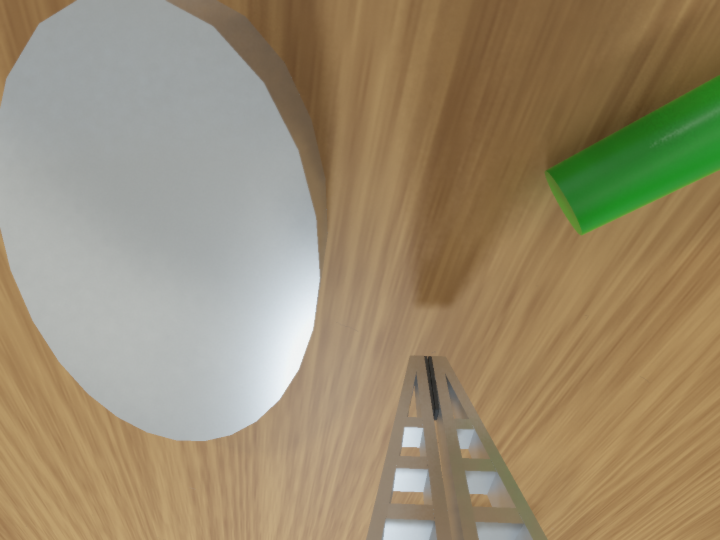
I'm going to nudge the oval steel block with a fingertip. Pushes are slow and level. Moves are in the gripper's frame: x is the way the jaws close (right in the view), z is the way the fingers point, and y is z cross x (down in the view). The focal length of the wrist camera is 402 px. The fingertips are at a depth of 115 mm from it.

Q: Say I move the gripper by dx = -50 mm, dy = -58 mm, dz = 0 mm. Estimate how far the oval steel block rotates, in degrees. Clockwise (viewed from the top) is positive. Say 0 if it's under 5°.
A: -29
